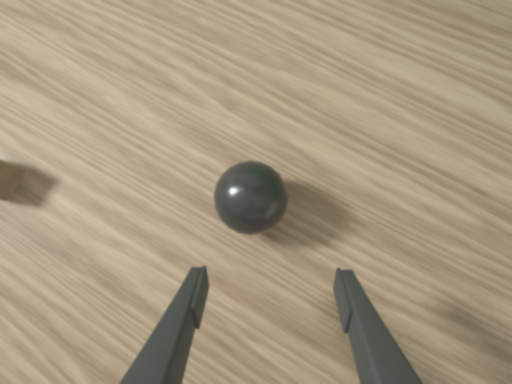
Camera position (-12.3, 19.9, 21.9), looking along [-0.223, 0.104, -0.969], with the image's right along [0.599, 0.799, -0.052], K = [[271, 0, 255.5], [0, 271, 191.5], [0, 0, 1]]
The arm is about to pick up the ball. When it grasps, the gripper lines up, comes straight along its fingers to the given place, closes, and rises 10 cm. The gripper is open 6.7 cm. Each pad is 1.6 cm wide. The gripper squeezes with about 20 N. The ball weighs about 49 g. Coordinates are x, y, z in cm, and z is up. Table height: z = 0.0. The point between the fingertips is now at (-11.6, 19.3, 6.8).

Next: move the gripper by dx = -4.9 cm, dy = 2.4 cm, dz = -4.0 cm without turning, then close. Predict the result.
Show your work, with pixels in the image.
Open fingertips: (209, 196) and (302, 196)
Their height above the table: 2.8 cm
Way in: clear.
The fingers overlap it by 2.7 cm from their tips.
Width at the pads: 5.3 cm
Once gripped, the pads press on it head-on.
Weight: about 49 g
Center of mass: (250, 197)
The pads can hold that.
Answer: It's held firmly, and lifts cleanly.
